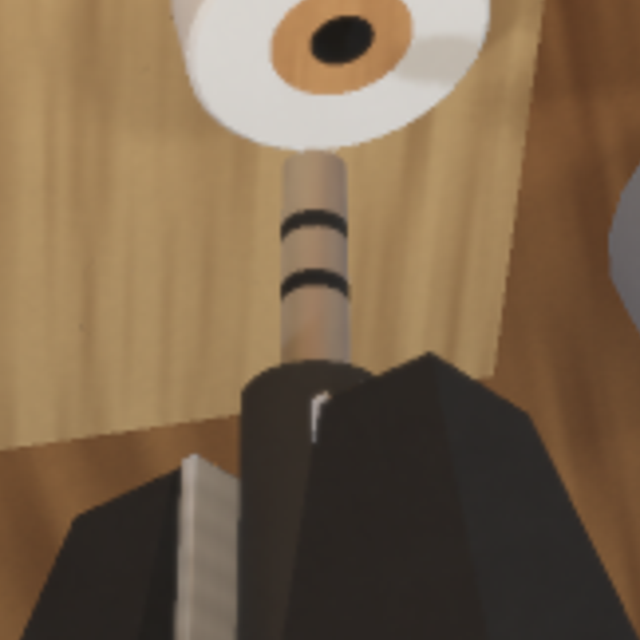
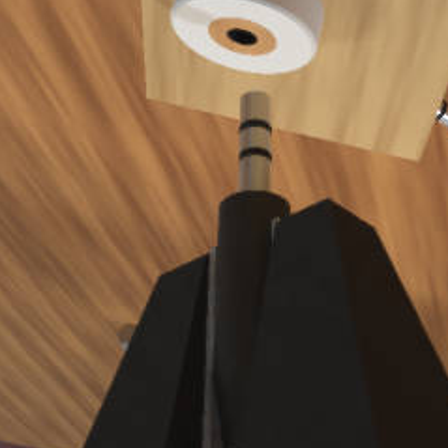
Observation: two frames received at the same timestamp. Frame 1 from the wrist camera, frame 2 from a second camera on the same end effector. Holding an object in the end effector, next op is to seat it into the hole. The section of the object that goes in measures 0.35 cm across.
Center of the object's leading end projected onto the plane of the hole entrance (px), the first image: [283, 62]
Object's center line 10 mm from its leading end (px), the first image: [315, 328]
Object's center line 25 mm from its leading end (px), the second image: [254, 314]
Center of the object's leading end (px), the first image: [314, 161]
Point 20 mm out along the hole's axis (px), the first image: [435, 316]
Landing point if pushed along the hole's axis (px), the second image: [270, 37]
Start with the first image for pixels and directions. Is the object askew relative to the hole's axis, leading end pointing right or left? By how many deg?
Right, 14.2°
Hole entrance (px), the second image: [242, 36]
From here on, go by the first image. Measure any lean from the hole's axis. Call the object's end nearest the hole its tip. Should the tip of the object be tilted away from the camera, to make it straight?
Yes
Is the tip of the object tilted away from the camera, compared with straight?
No
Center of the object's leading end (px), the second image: [255, 96]
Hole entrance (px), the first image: [341, 39]
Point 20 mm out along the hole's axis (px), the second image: [199, 198]
